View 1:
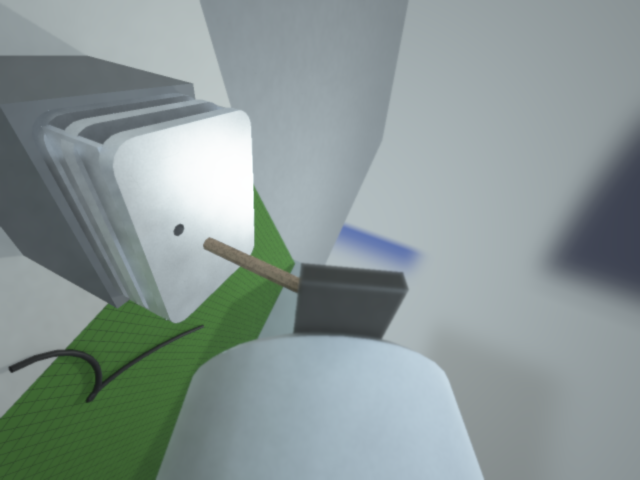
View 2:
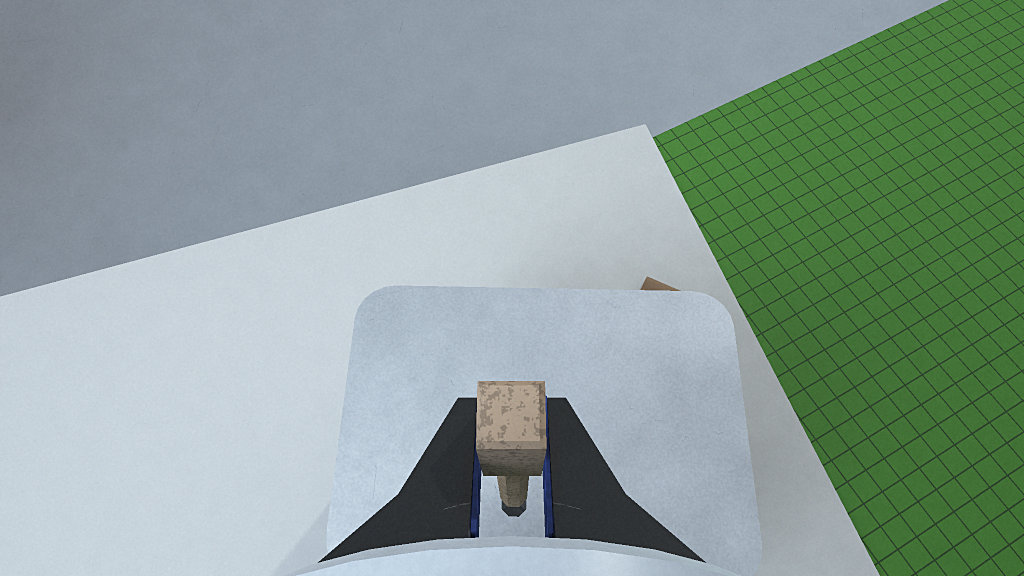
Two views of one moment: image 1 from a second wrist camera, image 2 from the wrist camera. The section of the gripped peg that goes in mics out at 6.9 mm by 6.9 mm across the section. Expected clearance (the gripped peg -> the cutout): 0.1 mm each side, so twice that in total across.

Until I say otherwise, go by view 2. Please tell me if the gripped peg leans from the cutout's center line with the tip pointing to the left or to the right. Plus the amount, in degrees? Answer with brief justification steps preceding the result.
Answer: Tip at x=513, y=493
50 mm back along its center line: x=512, y=456
If it were straight, that would be at x=514, y=448
The difference has a component of 1.8 px to the left
At about 5.07 px/mm, that's 1.8 / 5.07 = 0.4 mm
Its back end leans asin(0.4 / 50) = 0° that way
Final answer: 0°
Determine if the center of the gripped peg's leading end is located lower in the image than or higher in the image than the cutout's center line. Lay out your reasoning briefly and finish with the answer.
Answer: Tip at x=513, y=493, cutout at x=513, y=503
Gap along the axis ≈ 20.7 mm
Pushed straight in, it lands at x=513, y=505
Its miss has a component of 2.2 px toward the bottom of the picture
Scale that way ≈ 3.58 px/mm
Offset = 2.2 / 3.58 = 0.6 mm
Final answer: Lower
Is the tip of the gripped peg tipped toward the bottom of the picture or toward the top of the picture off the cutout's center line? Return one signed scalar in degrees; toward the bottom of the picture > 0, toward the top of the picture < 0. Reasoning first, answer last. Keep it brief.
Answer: Tip at x=513, y=493
50 mm back along its center line: x=512, y=456
If it were straight, that would be at x=514, y=448
The difference has a component of 8.7 px toward the bottom of the picture
At about 5.08 px/mm, that's 8.7 / 5.08 = 1.7 mm
Its back end leans asin(1.7 / 50) = 2° that way, so its tip points toward the top of the picture
Final answer: -2
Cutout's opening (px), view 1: x=179, y=229
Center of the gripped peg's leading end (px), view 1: x=208, y=243
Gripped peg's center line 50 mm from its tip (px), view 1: x=288, y=280
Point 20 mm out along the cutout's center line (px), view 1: x=207, y=242
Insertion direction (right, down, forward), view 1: [-0.91, -0.35, 0.23]
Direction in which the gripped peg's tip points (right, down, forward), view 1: [-0.90, -0.36, 0.26]
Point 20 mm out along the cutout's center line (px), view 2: x=514, y=491
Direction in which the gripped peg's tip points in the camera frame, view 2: [0.01, 0.41, 0.91]
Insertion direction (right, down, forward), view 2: [0.00, 0.44, 0.90]
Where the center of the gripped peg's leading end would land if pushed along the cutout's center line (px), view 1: x=178, y=230
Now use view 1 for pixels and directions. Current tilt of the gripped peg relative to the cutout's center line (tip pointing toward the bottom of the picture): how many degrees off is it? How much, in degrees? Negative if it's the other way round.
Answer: -1
